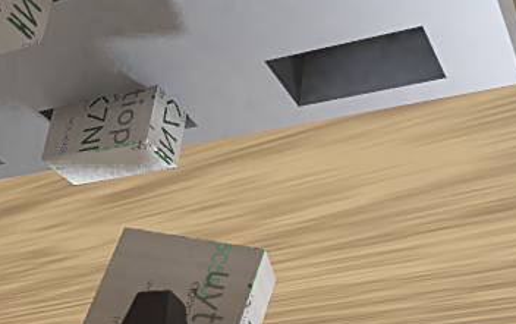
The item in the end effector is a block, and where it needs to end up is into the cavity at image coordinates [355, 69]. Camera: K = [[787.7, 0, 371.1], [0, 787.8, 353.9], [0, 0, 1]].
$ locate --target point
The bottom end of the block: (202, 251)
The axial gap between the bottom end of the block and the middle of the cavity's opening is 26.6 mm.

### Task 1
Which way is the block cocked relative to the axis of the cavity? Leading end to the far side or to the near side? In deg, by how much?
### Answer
3° to the far side
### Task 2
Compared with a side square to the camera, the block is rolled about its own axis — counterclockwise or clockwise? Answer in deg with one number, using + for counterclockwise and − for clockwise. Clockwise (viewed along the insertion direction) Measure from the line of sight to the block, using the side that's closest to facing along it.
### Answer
26
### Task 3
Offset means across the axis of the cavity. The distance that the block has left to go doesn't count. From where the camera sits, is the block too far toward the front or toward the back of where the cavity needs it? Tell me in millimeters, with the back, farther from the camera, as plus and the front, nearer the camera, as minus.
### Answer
+11.6 mm
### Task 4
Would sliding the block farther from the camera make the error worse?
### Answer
Yes
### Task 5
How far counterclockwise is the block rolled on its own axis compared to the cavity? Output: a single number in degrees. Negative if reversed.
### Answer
-16
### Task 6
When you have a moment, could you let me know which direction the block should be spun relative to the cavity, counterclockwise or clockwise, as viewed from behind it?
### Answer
Counterclockwise
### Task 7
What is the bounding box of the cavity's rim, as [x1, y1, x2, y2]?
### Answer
[264, 25, 446, 106]
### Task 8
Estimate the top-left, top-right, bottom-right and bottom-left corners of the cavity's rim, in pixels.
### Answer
(264, 61), (422, 25), (446, 78), (298, 106)
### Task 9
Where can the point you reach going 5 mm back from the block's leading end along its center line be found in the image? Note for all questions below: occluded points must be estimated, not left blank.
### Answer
(190, 281)
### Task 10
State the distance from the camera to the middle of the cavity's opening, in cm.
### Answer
12.0 cm
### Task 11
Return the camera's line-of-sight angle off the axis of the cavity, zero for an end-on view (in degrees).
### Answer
51
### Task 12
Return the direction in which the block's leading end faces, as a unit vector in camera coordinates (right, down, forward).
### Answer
[0.23, -0.89, 0.40]
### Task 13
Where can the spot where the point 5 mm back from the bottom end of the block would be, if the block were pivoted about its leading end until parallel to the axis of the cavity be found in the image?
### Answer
(196, 283)
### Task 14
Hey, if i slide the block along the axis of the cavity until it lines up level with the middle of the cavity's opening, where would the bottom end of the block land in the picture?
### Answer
(228, 96)
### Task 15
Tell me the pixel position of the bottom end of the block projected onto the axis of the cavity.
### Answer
(338, 235)
